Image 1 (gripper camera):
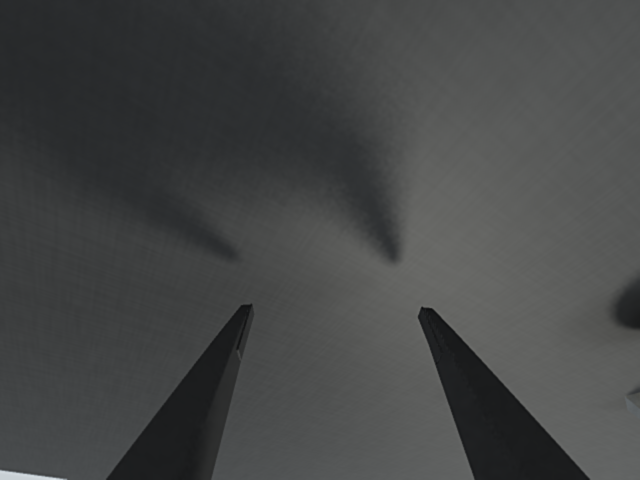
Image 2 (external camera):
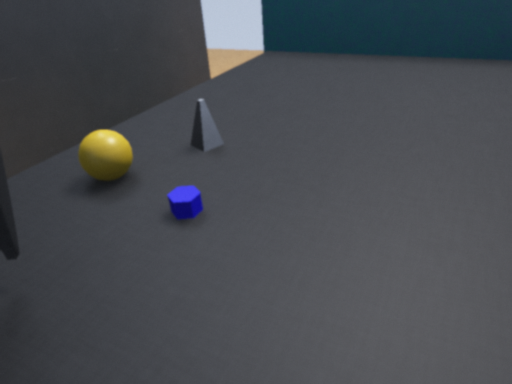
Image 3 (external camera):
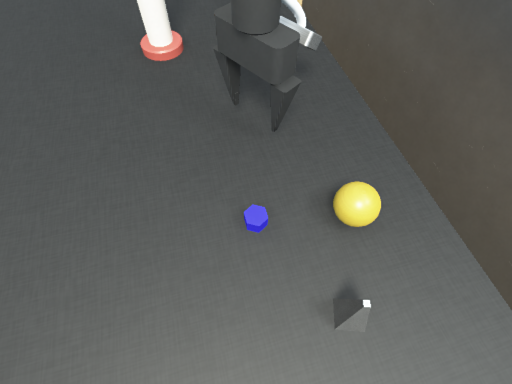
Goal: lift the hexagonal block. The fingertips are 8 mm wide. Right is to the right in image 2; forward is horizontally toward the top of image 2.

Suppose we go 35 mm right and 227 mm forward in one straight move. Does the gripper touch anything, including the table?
Yes.
